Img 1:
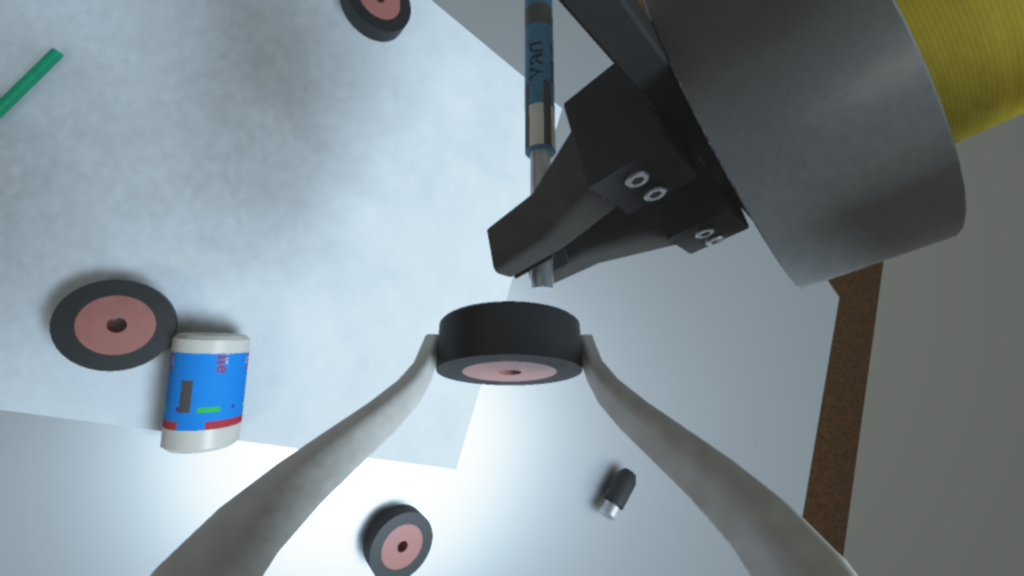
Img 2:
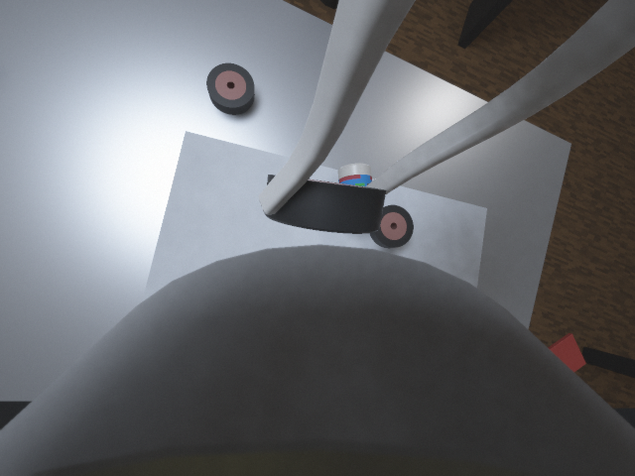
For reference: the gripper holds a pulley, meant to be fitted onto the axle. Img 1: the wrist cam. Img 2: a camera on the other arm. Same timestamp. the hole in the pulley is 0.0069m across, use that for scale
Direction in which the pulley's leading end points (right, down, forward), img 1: [-0.01, -0.92, 0.39]
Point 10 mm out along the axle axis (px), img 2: [321, 220]
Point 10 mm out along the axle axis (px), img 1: [542, 323]
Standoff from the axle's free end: 9.2 mm
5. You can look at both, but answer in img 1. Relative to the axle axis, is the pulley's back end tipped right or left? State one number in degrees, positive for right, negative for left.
0
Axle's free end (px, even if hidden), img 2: [320, 250]
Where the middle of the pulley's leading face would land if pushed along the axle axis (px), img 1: [510, 295]
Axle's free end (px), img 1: [542, 289]
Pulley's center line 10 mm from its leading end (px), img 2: [325, 194]
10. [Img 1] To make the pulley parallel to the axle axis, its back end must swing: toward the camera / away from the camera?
Away
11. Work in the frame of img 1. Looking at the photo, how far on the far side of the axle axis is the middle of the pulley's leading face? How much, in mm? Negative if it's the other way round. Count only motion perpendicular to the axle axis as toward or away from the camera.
7.9
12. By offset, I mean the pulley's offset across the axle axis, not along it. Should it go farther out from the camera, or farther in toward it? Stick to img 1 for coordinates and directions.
Farther in toward the camera, 7.9 mm.
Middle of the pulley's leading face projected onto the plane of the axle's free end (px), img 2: [321, 246]
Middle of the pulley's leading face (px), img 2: [321, 221]
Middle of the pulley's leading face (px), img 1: [509, 325]
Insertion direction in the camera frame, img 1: [0.00, -0.97, 0.24]
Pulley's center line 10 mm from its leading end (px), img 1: [509, 357]
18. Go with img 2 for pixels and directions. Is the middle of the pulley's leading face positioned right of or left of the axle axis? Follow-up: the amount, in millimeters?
Right, 0.2 mm
